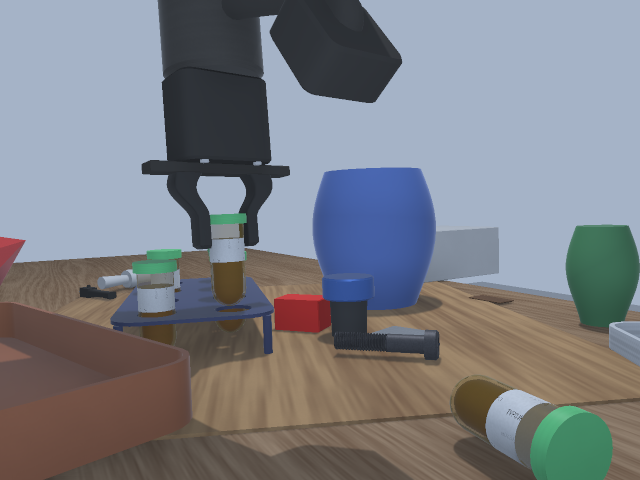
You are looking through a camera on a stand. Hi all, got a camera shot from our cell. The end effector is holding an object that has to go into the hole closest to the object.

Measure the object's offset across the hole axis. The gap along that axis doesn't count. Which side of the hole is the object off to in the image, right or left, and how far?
Left, 2.0 mm

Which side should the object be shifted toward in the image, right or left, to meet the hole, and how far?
Right, 2.0 mm
